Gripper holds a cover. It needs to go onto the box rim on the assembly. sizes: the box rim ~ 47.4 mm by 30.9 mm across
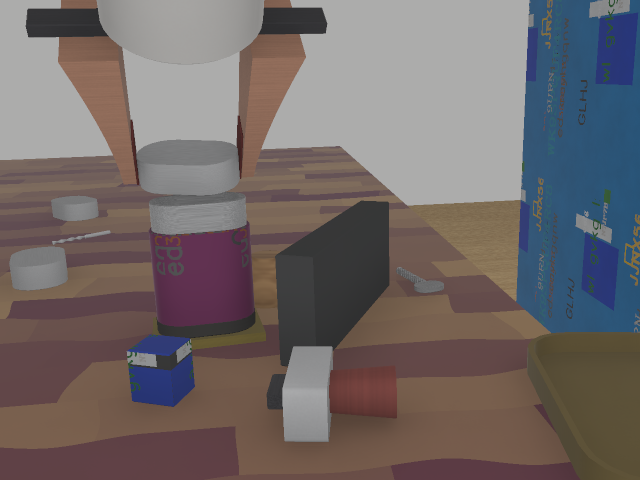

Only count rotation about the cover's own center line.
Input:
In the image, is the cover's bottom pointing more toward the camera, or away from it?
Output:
Away
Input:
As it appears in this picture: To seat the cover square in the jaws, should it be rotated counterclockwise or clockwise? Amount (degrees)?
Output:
Counterclockwise, 20°
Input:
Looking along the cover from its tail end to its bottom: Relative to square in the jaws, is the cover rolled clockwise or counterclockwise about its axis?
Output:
Clockwise
